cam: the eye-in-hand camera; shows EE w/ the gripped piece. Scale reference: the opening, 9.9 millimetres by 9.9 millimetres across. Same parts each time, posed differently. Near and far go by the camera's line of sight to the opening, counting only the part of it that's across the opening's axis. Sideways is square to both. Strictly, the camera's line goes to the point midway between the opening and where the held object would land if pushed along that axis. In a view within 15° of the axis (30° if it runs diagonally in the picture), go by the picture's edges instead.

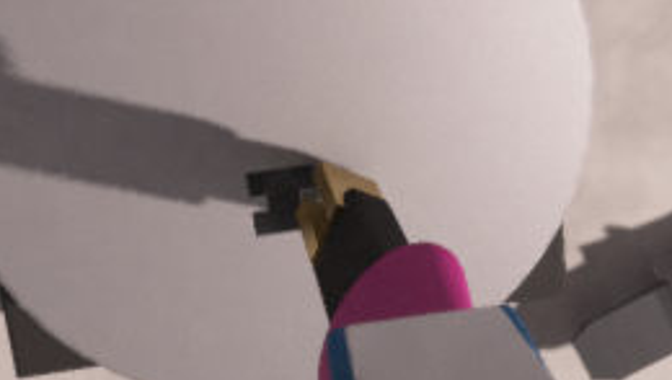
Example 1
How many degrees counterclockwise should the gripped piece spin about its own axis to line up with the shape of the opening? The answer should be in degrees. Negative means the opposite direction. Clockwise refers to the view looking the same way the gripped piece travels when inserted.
30
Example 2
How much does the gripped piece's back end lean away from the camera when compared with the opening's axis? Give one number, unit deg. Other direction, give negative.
-3
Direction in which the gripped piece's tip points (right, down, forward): [-0.06, -0.19, 0.98]

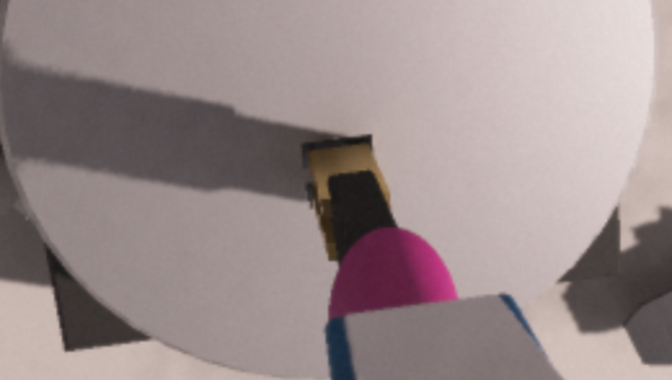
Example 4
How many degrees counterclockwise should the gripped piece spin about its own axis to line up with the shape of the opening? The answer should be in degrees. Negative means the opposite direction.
0
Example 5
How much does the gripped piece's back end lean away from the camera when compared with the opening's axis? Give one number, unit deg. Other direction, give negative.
0
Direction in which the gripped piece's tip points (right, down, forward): [-0.05, -0.24, 0.97]

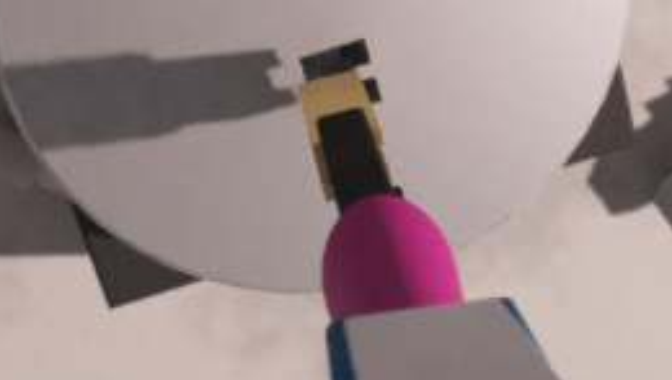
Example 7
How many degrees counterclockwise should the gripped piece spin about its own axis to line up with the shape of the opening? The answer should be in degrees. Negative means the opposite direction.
2
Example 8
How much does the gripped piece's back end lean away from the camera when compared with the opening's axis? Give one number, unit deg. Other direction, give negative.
8
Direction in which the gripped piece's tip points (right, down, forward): [-0.07, -0.38, 0.92]

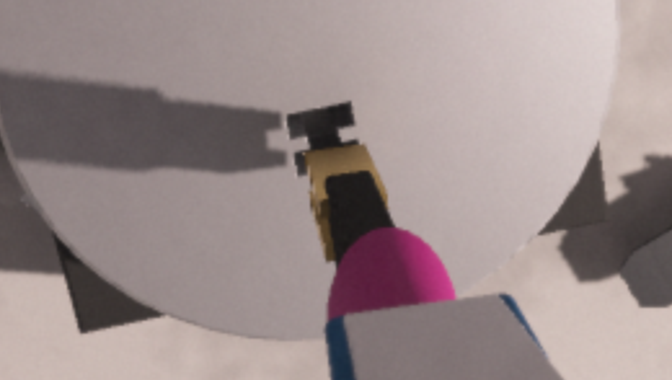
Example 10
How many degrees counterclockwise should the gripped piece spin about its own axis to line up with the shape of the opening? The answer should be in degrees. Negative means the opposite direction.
4
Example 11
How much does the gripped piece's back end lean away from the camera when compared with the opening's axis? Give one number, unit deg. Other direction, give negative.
0
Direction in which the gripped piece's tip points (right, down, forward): [-0.06, -0.24, 0.97]

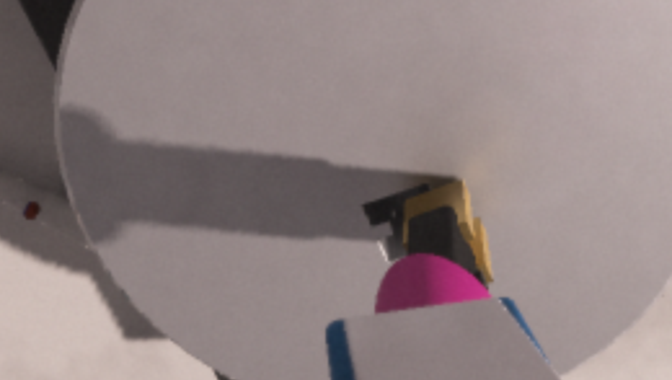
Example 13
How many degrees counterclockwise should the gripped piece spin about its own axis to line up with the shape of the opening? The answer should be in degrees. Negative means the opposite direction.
-1
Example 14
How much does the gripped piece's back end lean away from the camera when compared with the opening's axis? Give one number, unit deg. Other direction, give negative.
-9
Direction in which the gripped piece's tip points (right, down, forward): [0.17, -0.16, 0.97]

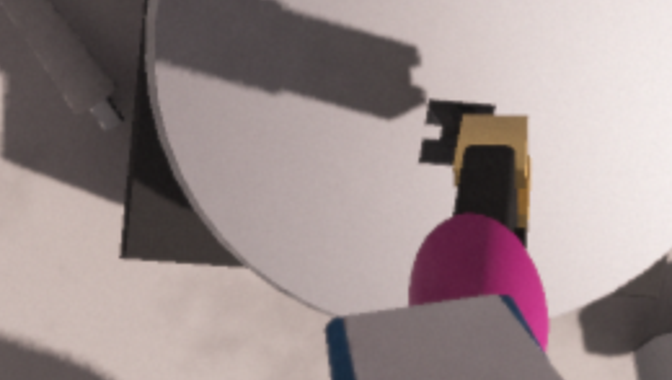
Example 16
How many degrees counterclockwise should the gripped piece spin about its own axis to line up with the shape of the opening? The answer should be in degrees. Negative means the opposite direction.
-14
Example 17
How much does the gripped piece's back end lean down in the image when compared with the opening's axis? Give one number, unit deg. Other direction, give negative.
5
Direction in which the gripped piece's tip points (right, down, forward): [0.27, -0.31, 0.91]

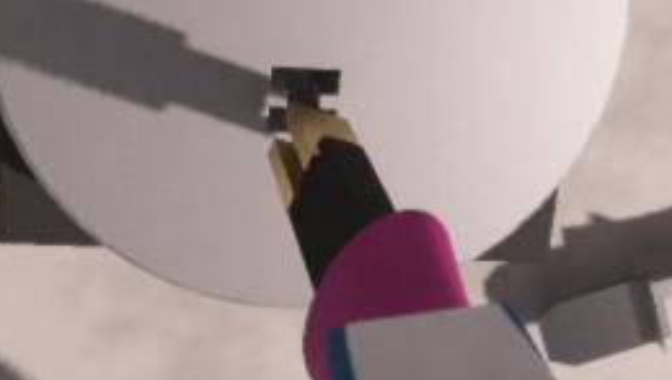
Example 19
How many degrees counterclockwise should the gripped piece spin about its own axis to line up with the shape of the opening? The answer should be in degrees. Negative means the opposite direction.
18
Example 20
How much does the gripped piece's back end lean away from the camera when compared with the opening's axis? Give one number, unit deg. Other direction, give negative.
6
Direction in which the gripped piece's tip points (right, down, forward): [-0.12, -0.32, 0.94]

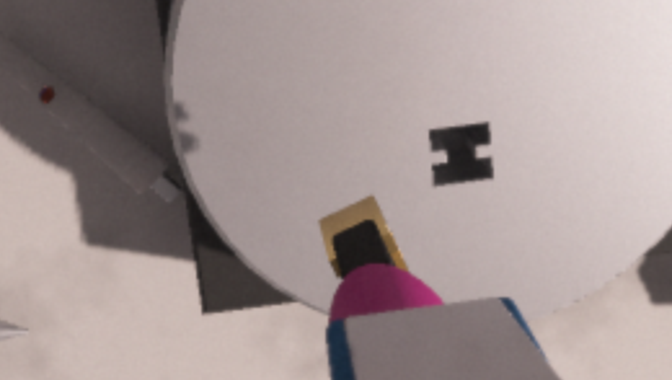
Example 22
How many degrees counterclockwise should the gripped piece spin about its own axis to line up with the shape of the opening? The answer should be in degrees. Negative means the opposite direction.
-18
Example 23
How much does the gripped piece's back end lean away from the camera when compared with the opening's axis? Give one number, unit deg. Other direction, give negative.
-7
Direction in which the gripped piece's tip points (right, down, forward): [-0.01, -0.12, 0.99]
